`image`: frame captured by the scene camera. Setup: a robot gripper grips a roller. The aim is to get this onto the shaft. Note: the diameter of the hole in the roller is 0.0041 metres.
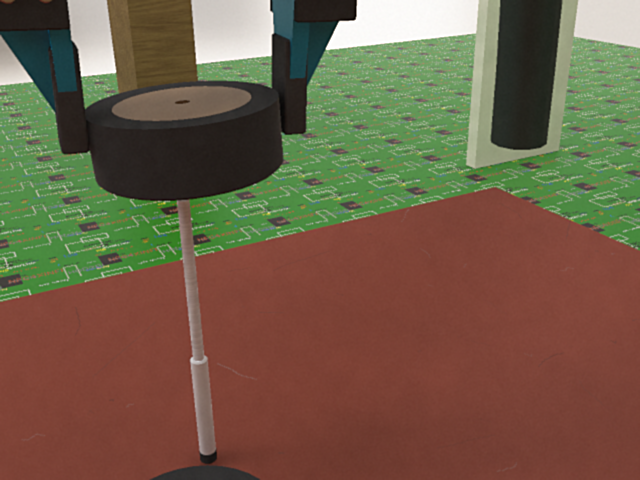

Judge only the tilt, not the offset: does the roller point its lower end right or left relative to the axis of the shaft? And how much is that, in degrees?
2 degrees right
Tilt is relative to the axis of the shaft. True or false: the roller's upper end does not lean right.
true
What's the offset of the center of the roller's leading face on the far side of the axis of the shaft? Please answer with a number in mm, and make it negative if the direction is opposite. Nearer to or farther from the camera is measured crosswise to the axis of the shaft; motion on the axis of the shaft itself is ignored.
-6.3
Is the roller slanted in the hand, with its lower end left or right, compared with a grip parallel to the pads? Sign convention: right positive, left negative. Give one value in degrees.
4
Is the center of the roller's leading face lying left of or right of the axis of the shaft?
Right
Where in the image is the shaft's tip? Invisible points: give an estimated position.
(183, 199)
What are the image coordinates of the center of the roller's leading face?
(191, 167)
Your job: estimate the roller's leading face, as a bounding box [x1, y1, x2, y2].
[96, 140, 283, 202]
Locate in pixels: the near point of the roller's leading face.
(195, 200)
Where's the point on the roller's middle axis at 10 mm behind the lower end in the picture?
(186, 133)
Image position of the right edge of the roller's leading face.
(282, 157)
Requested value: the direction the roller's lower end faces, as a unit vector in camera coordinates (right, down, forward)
[0.05, 0.91, 0.42]
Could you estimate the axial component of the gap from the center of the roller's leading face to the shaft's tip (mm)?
11.8
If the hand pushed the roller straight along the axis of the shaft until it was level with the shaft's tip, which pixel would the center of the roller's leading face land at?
(194, 206)
